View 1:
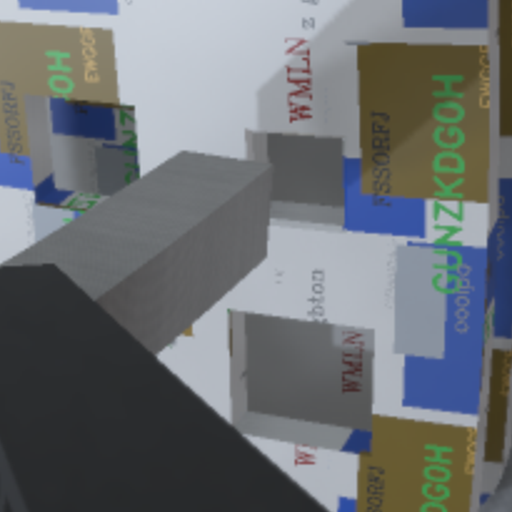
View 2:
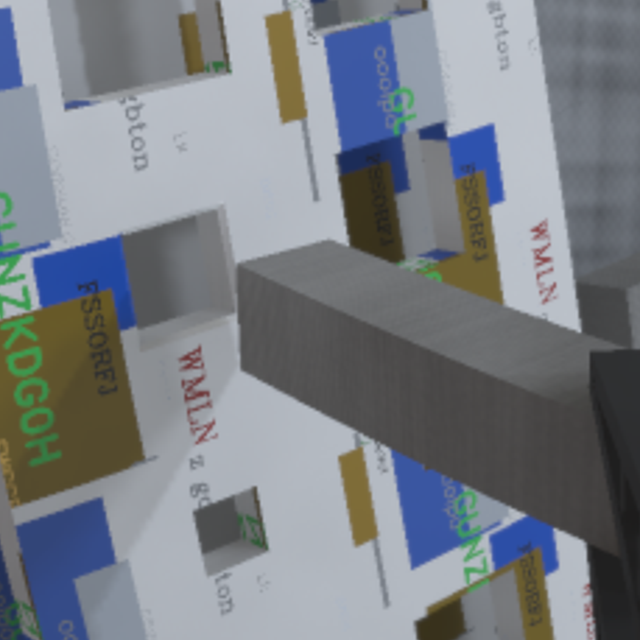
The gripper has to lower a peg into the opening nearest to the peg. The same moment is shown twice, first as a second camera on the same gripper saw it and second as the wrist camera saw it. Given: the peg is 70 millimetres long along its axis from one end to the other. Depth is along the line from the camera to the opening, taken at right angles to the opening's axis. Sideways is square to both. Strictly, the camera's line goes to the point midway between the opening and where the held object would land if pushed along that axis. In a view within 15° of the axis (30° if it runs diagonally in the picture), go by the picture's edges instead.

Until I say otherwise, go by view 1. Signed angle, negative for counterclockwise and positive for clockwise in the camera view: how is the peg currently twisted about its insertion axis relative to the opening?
3.0°
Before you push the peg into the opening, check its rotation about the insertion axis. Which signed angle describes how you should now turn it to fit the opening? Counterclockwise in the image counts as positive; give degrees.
+3.0°
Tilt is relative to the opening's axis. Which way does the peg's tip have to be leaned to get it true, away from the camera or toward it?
Toward
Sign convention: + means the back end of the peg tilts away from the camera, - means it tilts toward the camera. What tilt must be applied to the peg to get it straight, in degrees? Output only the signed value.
+6.5
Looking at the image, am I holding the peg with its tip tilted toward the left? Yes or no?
No
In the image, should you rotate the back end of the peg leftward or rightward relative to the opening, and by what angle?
Rightward, 5.0°
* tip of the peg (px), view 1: (224, 203)
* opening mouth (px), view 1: (296, 181)
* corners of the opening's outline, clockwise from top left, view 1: (249, 133), (340, 140), (342, 228), (253, 219)
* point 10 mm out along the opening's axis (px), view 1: (269, 213)
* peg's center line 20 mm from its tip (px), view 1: (156, 255)
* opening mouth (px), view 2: (182, 276)
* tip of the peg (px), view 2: (285, 304)
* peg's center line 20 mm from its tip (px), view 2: (399, 356)
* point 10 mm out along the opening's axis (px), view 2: (228, 289)
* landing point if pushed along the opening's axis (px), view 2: (220, 287)
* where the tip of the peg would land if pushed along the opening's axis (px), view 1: (263, 160)
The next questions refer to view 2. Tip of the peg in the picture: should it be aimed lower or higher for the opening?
lower
